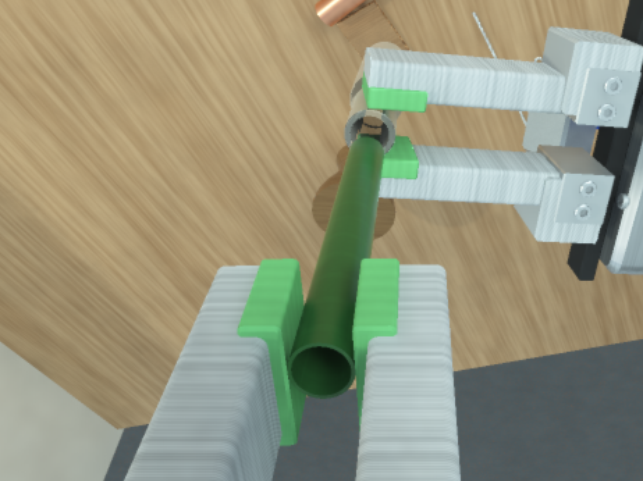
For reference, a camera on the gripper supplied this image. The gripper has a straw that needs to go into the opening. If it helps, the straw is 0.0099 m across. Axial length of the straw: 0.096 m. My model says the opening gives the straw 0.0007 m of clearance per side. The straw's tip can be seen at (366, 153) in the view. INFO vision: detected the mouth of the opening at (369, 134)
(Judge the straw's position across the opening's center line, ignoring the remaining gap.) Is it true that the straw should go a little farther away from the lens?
No
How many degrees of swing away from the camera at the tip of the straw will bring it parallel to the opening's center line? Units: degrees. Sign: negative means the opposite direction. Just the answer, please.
0
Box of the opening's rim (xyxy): [350, 116, 389, 153]
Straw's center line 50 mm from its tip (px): (350, 232)
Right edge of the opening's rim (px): (388, 139)
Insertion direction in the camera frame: [0.01, -0.39, 0.92]
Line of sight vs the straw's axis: 20°
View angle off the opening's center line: 18°
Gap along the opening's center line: 7 mm
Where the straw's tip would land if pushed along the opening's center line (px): (368, 146)
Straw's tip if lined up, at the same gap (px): (368, 142)
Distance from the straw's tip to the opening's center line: 3 mm
